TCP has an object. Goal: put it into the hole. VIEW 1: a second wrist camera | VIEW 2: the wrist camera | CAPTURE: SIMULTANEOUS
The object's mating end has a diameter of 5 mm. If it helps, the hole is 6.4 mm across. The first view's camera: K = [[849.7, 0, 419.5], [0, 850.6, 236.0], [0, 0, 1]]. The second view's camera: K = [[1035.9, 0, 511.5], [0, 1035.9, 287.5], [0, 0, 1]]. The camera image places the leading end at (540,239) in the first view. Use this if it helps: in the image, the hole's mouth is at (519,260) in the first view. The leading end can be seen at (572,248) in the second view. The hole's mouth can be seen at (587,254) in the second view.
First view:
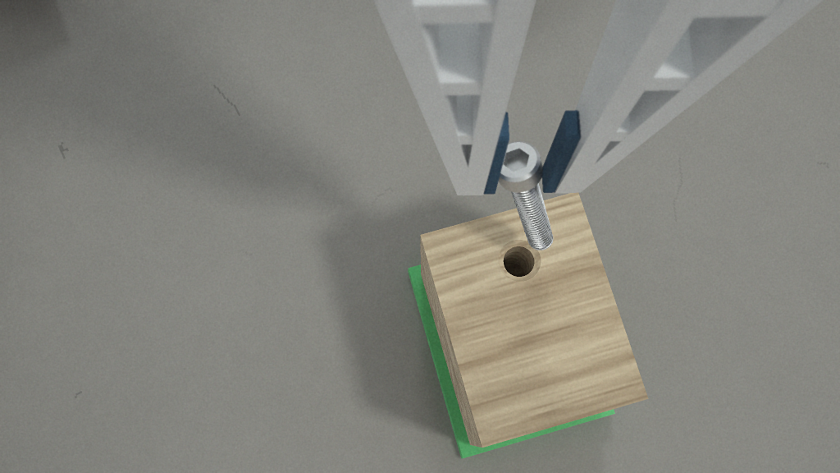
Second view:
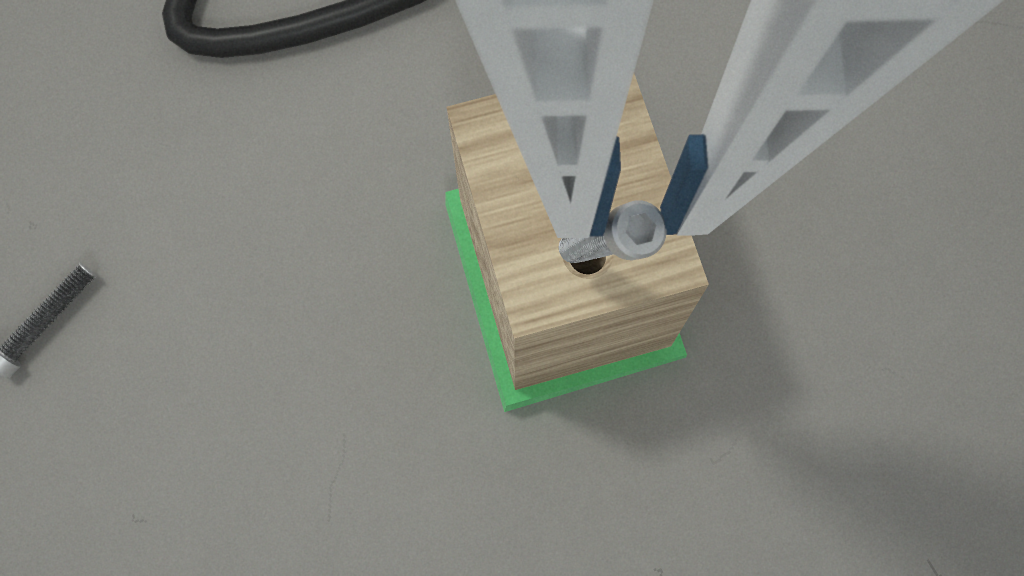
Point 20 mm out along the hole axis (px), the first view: (531,238)
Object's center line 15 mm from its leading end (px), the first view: (529,203)
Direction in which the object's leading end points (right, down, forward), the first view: [0.26, 0.44, 0.86]
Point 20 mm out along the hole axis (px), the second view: (596,212)
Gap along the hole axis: 9.6 mm
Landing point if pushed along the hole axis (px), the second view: (569,266)
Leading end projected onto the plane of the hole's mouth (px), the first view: (534,250)
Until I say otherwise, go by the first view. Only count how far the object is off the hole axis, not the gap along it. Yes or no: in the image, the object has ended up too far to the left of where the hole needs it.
No
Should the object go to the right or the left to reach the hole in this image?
The left
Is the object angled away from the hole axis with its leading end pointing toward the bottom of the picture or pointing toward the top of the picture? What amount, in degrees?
Down, 13°
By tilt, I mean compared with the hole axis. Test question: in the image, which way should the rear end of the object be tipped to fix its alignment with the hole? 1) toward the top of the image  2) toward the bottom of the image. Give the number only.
2
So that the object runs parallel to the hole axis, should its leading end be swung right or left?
Left
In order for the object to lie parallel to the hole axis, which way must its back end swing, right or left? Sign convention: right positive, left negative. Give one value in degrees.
15
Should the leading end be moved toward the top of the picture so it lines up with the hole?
No
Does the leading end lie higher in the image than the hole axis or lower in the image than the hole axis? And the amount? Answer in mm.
Higher, 2.1 mm
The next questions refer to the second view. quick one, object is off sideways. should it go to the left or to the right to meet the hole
to the right
